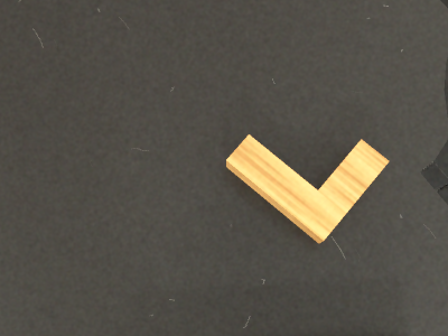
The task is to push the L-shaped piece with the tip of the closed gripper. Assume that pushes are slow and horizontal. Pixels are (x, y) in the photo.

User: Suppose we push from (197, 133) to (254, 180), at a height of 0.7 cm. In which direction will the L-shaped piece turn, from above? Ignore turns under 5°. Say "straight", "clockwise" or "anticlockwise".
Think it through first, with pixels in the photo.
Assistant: In the photo, it goes mostly right.
The center of mass is at (308, 185).
The push's line passes below the center of mass.
Pushing right, below the center of mass, turns it counterclockwise.
Answer: anticlockwise
